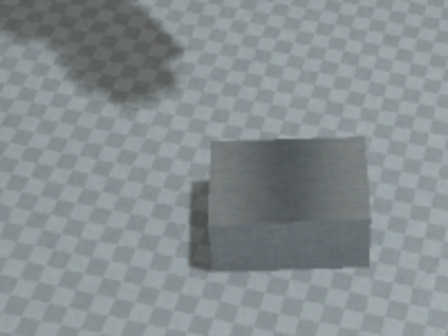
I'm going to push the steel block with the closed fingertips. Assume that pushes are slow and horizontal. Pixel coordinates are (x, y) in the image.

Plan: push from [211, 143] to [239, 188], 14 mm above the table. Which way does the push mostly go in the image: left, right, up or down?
down

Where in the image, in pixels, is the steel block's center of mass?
[289, 204]

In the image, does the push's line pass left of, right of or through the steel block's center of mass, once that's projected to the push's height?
Left of it

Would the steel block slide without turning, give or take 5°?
No
